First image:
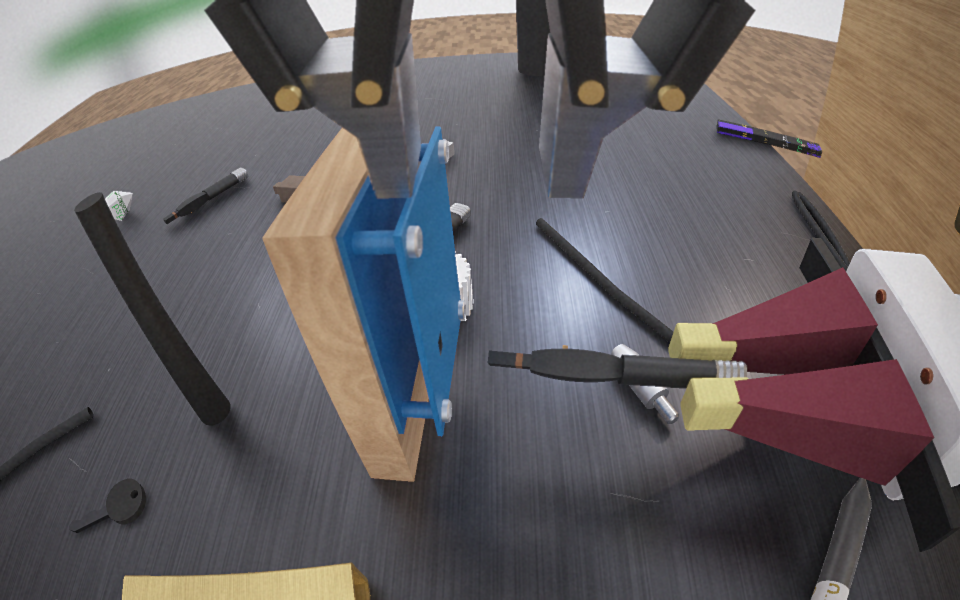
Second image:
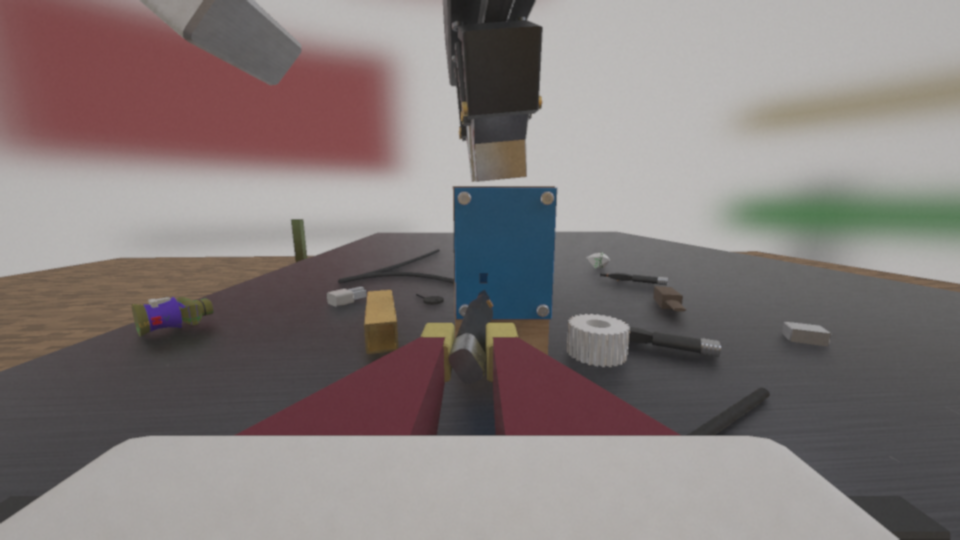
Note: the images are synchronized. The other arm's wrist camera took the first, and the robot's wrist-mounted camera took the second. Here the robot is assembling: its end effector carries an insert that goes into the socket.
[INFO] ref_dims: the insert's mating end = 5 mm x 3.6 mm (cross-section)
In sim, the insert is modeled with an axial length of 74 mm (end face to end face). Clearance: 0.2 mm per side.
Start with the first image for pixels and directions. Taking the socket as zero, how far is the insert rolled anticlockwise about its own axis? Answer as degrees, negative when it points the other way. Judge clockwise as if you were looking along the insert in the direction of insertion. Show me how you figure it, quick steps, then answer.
Across its tip, its midline runs from x=488, y=364 to x=489, y=352
Matched to the socket, that would run from x=488, y=362 to x=490, y=353
So it's rolled about 31° anticlockwise
Answer: +31

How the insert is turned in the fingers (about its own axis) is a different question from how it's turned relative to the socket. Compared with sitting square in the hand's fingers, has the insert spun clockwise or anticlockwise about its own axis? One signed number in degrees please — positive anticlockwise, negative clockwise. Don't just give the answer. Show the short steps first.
Across its tip, its midline runs from x=488, y=364 to x=489, y=352
Square in the fingers, that would run from x=488, y=362 to x=490, y=353
So it's rolled about 31° anticlockwise
Answer: +31

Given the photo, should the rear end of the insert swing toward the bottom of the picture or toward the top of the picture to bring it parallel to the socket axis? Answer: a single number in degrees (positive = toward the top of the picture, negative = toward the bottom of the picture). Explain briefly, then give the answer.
Tip at x=489, y=358
50 mm back along its center line: x=662, y=372
If it were straight, that would be at x=661, y=359
The difference has a component of 12.8 px toward the bottom of the picture
At about 3.49 px/mm, that's 12.8 / 3.49 = 3.7 mm
Its rear end leans asin(3.7 / 50) = 4° that way, so its tip points toward the top of the picture
Answer: +4

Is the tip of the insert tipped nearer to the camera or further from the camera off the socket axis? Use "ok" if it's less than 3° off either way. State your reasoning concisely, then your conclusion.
If it were straight, the insert would be seen about 85° from end-on
It's seen about 83° from end-on
Its rear end leans 85 - 83 = 2° nearer to the camera, so its tip points further from the camera
Answer: ok

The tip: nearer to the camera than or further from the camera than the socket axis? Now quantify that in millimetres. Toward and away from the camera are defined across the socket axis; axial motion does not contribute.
further, 4.6 mm

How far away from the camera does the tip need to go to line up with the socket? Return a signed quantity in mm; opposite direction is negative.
-4.6
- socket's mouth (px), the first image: x=440, y=344
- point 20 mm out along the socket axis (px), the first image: x=512, y=345
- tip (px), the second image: x=484, y=295
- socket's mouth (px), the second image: x=483, y=278
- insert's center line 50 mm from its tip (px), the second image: x=474, y=334
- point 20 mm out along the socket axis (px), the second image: x=484, y=287
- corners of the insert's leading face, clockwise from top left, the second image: x=478, y=292, x=484, y=289, x=489, y=297, x=483, y=300
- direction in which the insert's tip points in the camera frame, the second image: [0.09, -0.21, 0.97]
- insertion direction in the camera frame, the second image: [0.00, -0.20, 0.98]
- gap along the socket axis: 13.4 mm
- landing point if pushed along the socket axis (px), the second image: x=484, y=288
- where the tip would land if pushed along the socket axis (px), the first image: x=442, y=357

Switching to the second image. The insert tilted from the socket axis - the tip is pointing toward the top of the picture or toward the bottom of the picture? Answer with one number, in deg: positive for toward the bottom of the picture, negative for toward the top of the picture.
-1

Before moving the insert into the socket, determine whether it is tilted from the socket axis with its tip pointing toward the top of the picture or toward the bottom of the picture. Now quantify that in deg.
up, 1°

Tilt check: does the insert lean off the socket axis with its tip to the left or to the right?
right

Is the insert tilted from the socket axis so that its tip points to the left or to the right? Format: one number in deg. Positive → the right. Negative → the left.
+5

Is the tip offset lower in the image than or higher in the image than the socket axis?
lower
